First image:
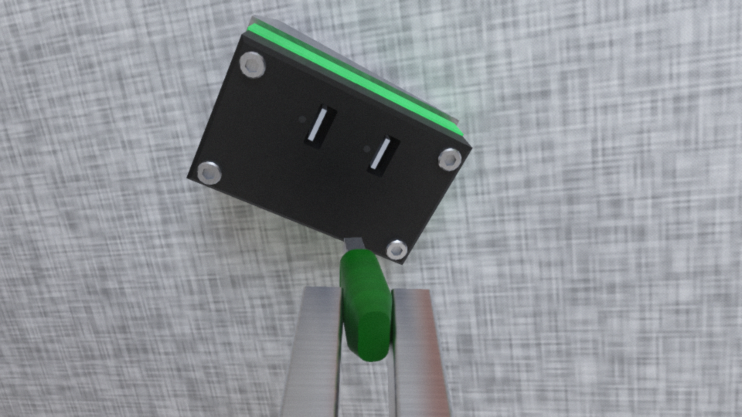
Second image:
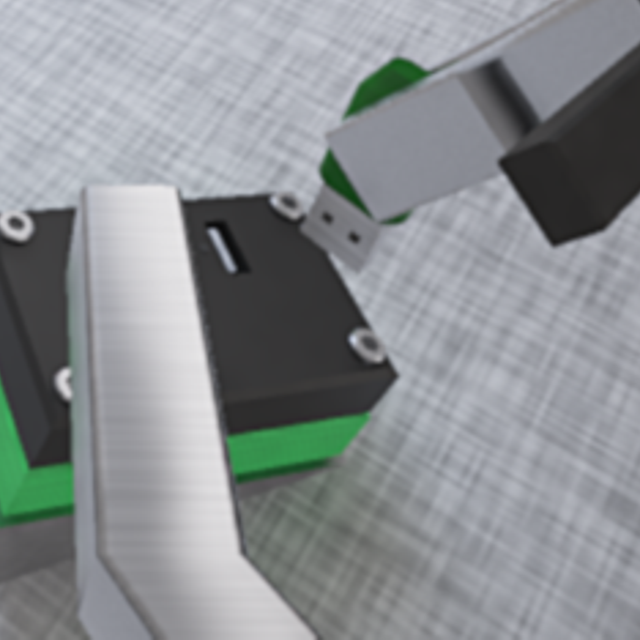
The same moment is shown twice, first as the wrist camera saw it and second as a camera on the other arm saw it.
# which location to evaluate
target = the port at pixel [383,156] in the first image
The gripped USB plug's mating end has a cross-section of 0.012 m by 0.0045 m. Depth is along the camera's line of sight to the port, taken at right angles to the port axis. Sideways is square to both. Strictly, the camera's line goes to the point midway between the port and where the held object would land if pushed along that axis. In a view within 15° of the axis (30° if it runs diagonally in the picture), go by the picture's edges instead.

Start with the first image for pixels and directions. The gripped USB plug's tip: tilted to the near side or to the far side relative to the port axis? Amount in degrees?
Far side, 6°

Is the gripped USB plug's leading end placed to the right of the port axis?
No

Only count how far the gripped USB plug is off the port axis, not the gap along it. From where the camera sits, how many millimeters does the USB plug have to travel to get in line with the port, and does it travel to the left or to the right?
13 mm, to the right

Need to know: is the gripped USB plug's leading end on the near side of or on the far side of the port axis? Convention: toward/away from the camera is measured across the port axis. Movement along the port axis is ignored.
Far side

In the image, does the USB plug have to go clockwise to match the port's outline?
Yes.

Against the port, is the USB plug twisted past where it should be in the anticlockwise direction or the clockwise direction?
anticlockwise

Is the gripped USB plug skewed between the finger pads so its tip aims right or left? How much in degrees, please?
Left, 7°

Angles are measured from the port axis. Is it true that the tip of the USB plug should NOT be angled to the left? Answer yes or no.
yes

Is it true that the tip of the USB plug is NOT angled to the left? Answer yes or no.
no
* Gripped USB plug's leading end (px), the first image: (352, 259)
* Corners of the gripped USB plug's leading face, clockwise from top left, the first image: (343, 237), (361, 236), (360, 280), (343, 281)
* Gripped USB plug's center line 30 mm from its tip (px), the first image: (369, 320)
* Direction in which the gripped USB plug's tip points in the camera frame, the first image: [-0.15, -0.30, 0.94]
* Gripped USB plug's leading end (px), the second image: (334, 248)
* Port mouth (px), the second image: (227, 246)
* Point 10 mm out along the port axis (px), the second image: (247, 213)
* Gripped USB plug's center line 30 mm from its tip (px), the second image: (406, 107)
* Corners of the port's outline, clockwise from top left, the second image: (203, 221), (225, 219), (252, 272), (230, 274)
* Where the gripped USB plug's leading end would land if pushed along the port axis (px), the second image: (270, 340)
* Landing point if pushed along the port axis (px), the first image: (348, 214)

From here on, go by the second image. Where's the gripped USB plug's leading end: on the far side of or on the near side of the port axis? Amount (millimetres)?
Near side, 14 mm

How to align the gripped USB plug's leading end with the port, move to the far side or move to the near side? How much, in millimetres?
Far side, 14 mm
